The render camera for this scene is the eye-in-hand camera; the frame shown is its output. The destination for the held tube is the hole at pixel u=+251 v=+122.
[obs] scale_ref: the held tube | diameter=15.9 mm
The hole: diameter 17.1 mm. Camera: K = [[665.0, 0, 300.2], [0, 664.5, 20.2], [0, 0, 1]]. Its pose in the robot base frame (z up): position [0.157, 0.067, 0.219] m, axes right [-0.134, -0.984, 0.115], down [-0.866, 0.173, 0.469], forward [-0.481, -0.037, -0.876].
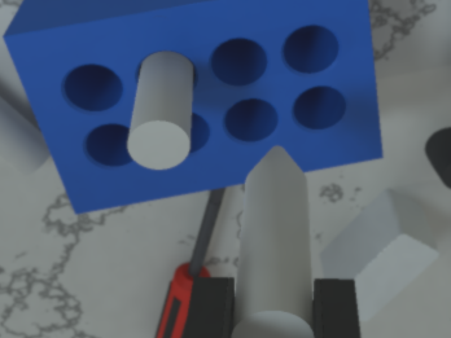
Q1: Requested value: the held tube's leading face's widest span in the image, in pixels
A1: 15
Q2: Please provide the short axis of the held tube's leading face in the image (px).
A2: 12
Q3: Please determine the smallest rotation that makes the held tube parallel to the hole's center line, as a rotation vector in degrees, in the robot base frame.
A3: [5, -4, 0]
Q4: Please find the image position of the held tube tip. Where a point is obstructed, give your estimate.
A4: [277, 151]
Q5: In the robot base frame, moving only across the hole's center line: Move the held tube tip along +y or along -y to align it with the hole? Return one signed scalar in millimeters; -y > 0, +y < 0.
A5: -7.4
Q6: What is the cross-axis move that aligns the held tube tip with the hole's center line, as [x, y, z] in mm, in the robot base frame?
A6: [-11.3, 7.4, 0.0]
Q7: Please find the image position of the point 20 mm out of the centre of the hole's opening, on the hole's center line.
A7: [255, 163]
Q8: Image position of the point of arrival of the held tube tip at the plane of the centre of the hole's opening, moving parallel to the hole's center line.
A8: [269, 89]
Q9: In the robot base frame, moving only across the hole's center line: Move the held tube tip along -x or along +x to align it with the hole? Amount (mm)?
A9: 11.3 mm -x
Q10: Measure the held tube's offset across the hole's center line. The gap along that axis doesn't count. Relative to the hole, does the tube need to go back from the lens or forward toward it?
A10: Back from the lens, 11.8 mm.
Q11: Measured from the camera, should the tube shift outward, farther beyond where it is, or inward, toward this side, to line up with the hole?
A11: Outward
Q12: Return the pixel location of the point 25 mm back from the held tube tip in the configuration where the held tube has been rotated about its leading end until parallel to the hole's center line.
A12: [286, 218]
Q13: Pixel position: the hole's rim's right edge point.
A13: [278, 119]
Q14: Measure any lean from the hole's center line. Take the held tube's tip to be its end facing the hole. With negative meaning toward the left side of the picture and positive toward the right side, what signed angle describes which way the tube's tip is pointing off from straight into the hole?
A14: +6°
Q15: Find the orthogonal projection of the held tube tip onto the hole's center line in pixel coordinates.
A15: [257, 187]
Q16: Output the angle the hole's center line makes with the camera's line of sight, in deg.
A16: 37
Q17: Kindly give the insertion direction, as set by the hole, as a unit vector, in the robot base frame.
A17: [0.00, 0.00, -1.00]
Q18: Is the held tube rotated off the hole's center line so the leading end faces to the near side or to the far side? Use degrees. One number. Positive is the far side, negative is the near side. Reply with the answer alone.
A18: 3
